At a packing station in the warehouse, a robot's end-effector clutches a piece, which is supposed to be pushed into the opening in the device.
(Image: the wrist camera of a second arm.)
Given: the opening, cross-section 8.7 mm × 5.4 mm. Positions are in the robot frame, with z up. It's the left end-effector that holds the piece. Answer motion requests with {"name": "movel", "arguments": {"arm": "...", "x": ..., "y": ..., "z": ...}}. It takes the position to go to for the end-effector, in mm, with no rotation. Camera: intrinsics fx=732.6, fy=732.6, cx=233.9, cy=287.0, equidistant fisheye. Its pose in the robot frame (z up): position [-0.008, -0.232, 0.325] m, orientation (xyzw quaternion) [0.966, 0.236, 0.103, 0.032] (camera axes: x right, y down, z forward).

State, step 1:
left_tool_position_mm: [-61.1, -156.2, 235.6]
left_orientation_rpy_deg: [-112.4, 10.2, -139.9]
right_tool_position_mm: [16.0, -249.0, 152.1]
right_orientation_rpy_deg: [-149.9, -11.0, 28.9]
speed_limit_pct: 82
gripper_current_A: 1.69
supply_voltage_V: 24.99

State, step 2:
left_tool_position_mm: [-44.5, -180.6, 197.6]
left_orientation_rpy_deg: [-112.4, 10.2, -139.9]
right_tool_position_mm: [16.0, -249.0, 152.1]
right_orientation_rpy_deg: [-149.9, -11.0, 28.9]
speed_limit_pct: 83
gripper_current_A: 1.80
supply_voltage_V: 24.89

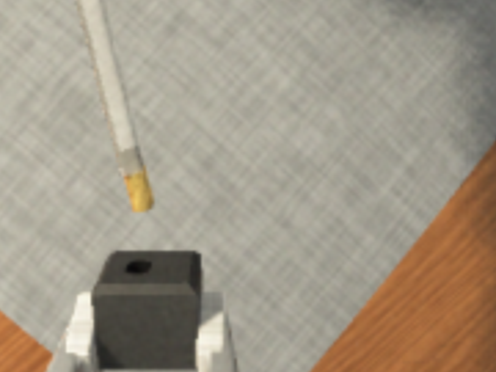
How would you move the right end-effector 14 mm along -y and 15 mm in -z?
{"name": "movel", "arguments": {"arm": "right", "x": 16.0, "y": -263.0, "z": 137.1}}
